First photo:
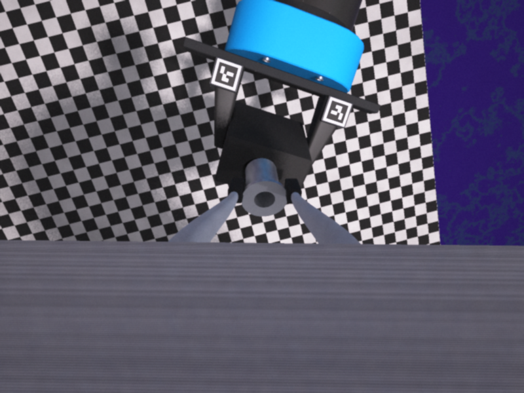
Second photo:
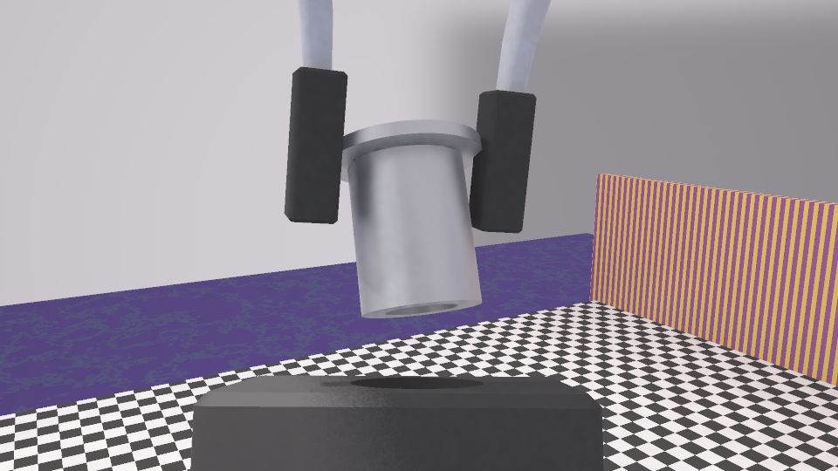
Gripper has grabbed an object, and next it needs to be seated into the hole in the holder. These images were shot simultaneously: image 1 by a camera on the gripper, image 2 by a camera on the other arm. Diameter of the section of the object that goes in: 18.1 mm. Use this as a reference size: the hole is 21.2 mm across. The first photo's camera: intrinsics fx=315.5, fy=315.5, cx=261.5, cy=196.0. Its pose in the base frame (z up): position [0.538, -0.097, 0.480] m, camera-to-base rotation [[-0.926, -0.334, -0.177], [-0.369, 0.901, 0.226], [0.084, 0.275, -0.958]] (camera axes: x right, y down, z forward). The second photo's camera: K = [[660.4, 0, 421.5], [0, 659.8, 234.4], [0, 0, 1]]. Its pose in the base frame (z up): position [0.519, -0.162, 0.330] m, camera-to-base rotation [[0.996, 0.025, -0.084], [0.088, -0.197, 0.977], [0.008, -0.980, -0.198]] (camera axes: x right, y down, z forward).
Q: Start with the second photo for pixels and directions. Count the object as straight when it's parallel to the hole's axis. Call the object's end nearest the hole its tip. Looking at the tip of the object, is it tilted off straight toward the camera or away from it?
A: Toward

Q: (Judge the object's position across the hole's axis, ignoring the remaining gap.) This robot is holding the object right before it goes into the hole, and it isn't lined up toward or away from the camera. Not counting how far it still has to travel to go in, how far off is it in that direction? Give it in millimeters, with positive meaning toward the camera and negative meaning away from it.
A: +8.2 mm

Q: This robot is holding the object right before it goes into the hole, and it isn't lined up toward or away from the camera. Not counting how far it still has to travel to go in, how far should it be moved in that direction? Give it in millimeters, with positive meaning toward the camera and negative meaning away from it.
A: -8.2 mm

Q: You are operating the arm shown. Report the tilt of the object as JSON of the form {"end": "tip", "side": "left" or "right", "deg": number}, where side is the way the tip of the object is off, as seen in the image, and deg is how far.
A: {"end": "tip", "side": "right", "deg": 7}
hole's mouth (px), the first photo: (258, 173)
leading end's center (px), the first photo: (260, 171)
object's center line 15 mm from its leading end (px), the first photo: (263, 187)
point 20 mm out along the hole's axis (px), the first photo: (257, 191)
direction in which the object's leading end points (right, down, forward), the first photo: [-0.08, -0.65, 0.76]
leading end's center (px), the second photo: (422, 309)
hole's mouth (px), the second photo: (416, 382)
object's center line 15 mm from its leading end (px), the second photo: (410, 212)
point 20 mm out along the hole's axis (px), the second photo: (417, 257)
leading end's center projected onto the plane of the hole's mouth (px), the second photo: (421, 387)
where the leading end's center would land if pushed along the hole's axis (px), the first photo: (261, 162)

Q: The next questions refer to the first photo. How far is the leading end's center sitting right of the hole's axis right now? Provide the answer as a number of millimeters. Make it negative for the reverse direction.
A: +1.4

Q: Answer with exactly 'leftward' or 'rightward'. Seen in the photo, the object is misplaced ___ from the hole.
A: rightward
